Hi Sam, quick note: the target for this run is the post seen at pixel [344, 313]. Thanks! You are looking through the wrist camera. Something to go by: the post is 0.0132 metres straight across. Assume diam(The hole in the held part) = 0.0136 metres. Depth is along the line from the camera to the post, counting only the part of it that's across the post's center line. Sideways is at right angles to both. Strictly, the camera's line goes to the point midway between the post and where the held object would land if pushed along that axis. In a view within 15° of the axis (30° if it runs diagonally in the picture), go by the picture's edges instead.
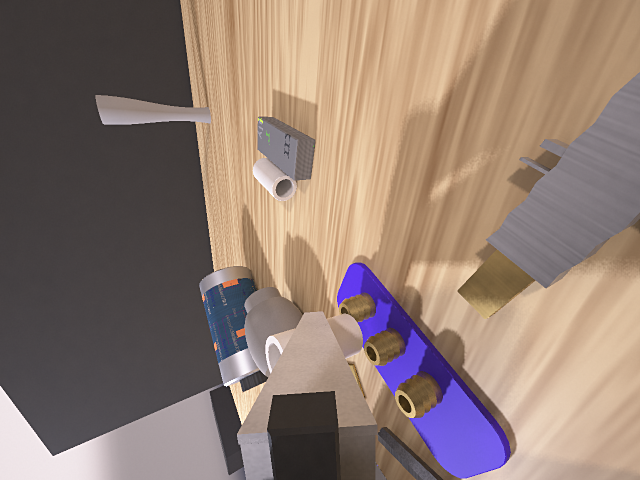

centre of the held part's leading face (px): x=349, y=333
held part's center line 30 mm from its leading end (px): x=294, y=353
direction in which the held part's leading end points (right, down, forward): [0.81, -0.07, 0.58]
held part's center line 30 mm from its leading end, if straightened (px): x=292, y=358
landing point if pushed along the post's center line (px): x=351, y=332
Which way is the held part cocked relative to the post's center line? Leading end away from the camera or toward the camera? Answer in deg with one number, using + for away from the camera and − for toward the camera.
8
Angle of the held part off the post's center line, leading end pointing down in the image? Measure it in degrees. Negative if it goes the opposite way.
3
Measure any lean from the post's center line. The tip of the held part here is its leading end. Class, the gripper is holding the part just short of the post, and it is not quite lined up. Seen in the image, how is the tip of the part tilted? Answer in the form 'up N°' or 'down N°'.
down 3°
